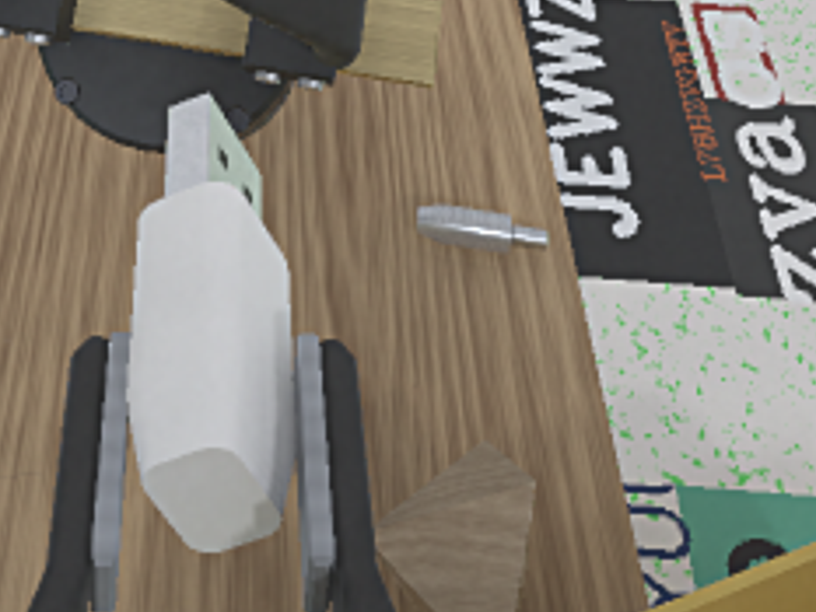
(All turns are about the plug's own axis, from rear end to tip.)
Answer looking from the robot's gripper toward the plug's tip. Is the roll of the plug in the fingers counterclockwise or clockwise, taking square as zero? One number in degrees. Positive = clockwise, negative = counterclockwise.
-28
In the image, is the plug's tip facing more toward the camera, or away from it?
away
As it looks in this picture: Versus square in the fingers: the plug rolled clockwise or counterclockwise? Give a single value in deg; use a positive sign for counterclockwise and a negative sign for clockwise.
28
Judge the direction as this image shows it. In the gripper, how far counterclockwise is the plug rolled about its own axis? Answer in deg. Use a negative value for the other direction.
28
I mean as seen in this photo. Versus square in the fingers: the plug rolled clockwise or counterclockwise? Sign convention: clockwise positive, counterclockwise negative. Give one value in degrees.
-28
